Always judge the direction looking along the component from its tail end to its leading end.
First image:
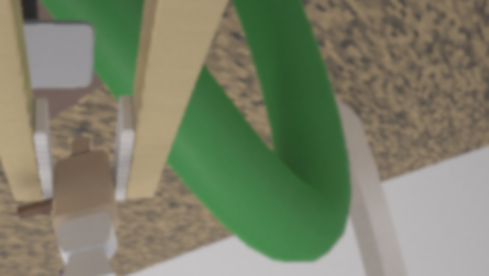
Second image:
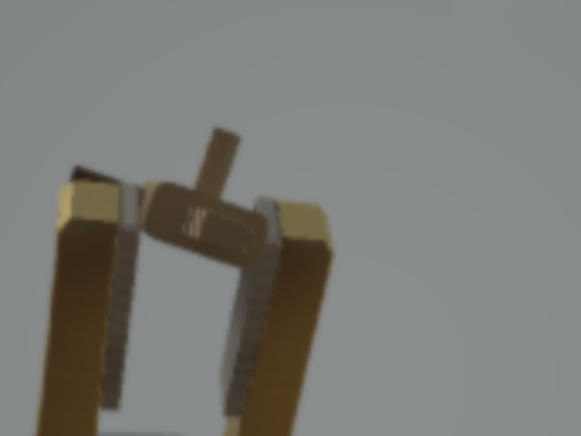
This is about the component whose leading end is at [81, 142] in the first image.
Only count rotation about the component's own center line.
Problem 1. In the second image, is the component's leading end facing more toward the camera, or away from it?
Toward
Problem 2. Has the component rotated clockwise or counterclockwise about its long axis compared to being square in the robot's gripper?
Counterclockwise
